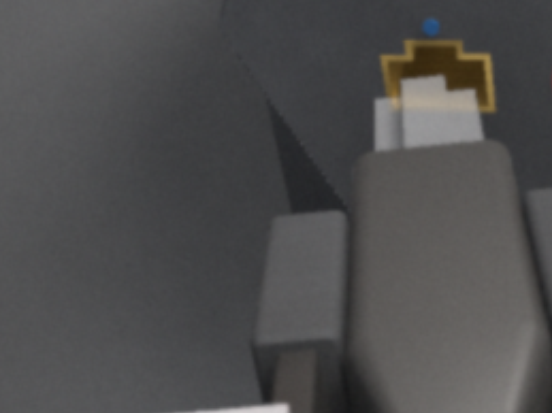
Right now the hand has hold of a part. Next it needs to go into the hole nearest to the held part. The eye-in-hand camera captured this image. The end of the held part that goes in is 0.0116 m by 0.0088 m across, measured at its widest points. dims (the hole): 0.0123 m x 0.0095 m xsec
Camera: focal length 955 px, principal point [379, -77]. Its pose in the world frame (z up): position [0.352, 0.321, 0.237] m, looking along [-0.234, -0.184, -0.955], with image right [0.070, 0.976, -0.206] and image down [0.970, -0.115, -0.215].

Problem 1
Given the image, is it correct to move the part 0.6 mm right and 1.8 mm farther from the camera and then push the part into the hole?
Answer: No. Swing the part's back end 9 deg left and 8 deg farther from the camera, pivoting on its tip. Then make that move, and push it straight in.
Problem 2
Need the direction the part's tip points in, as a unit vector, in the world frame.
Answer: [-0.56, -0.13, -0.82]
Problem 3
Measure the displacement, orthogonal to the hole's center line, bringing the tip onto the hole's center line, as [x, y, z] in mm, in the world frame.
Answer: [1.5, 0.0, -1.2]
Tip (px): [427, 117]
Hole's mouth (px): [438, 83]
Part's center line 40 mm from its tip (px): [452, 395]
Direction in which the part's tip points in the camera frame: [0.00, -0.36, 0.93]
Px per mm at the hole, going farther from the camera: 6.3
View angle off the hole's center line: 38 deg
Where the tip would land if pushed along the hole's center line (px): [435, 71]
